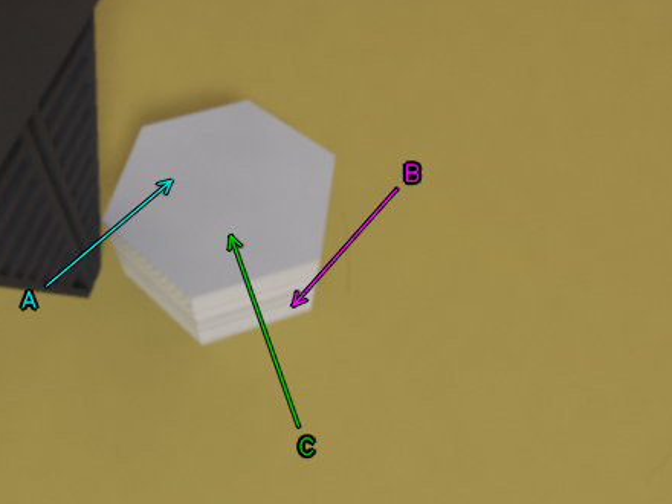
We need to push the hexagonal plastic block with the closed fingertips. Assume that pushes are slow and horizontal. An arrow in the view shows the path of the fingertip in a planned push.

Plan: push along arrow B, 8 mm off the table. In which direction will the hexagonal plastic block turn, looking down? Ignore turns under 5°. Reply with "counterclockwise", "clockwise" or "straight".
clockwise
